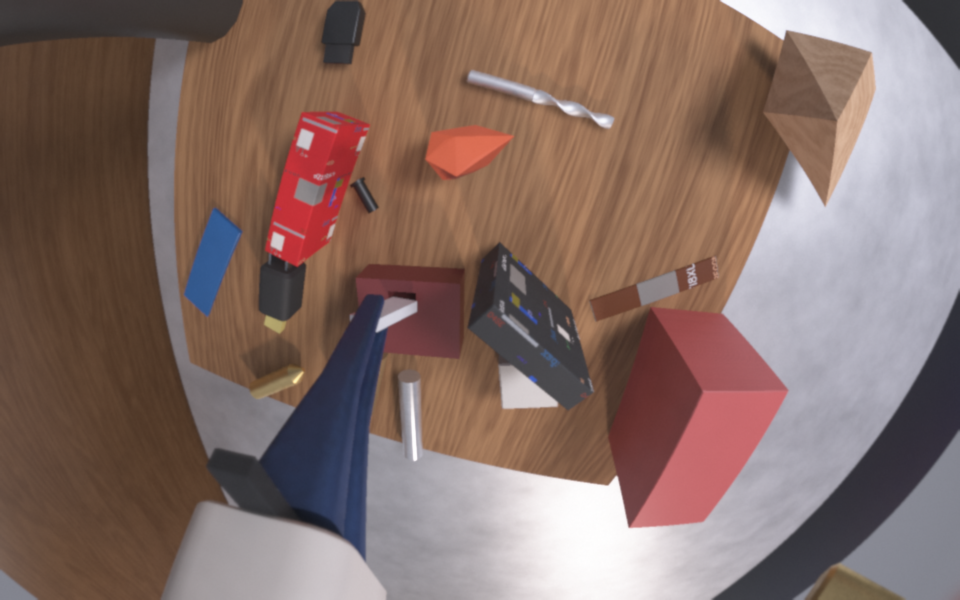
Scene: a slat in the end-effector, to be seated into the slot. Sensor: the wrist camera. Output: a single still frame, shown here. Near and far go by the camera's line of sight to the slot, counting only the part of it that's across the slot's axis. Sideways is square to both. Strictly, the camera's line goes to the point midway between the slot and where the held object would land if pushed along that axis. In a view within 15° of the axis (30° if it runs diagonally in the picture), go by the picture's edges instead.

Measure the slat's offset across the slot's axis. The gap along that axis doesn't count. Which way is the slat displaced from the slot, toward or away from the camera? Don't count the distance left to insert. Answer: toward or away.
away

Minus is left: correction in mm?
-3.4 mm

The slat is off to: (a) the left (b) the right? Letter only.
b

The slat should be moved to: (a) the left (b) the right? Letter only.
a

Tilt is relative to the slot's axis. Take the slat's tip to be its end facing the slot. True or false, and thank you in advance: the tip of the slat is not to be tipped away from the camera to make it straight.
True

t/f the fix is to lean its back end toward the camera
false

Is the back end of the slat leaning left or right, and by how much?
Left, 19°

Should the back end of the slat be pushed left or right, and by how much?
Right, 19°
